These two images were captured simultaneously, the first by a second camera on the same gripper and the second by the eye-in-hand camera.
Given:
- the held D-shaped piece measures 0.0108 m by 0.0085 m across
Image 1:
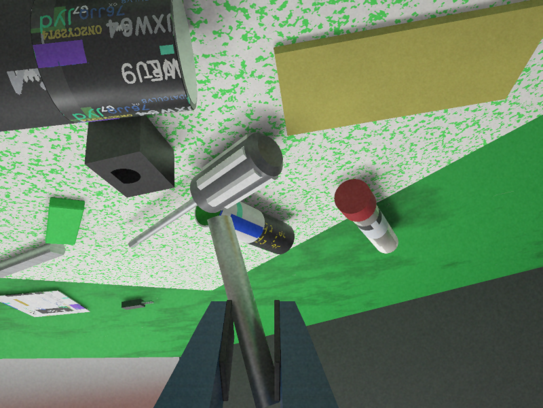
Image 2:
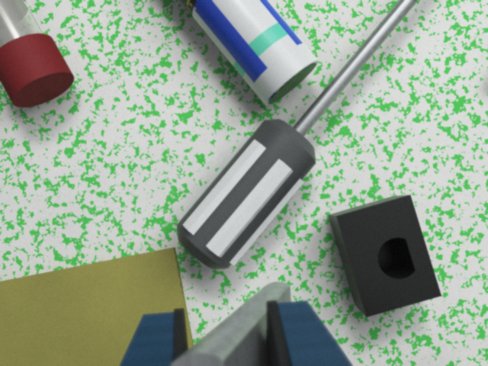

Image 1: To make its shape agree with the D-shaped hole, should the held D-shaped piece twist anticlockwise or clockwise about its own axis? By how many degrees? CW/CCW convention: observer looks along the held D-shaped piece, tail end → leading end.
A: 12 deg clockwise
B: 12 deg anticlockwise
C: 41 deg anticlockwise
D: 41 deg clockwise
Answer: B

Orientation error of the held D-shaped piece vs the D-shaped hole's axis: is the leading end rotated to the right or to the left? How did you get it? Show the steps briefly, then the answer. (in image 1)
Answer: Leading end at (217, 222)
50 mm back along its center line: (255, 365)
If it were straight, that would be at (226, 371)
The difference has a component of 29.0 px to the right
At about 3.21 px/mm, that's 29.0 / 3.21 = 9.0 mm
Its tail end leans asin(9.0 / 50) = 10° that way, so its leading end points to the left
Answer: left

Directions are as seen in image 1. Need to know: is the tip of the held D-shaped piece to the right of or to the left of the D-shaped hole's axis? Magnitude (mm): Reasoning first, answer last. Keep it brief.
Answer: Leading end at (217, 222), D-shaped hole at (125, 176)
Gap along the axis ≈ 26.5 mm
Pushed straight in, it lands at (213, 159)
Its miss has a component of 88.2 px to the right
Scale that way ≈ 2.63 px/mm
Offset = 88.2 / 2.63 = 33.5 mm
Answer: 33.5 mm right

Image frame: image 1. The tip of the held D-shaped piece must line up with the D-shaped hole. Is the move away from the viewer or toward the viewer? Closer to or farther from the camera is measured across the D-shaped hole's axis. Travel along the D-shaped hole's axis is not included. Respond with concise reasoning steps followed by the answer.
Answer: Image 1: leading end at (217, 222), D-shaped hole at (125, 176)
Image 2: leading end at (278, 304), D-shaped hole at (398, 258)
Let g be the gap along the axis, d the offset away from image 1's camera, and s the offset to the right in image 1
s ≈ 33.5 mm
In image 1 it looks 14.5 mm out along the axis: 0.87 g + 0.5 d - 0.06 s = 14.5
In image 2 it looks 20.4 mm across the axis (down is positive): -0.98 d + 0.22 s = 20.4
Solving: g = 26.6 mm, d = -13.3 mm
Answer: away
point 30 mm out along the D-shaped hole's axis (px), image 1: (122, 247)
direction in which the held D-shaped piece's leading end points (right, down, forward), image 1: [-0.29, -0.87, 0.40]
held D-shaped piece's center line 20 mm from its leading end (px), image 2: (263, 322)
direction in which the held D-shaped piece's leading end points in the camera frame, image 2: [0.22, 0.05, 0.98]
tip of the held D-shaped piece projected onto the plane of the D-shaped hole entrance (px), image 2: (275, 287)

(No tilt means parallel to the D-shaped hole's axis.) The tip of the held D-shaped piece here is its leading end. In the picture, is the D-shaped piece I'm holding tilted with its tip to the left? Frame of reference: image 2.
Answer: No
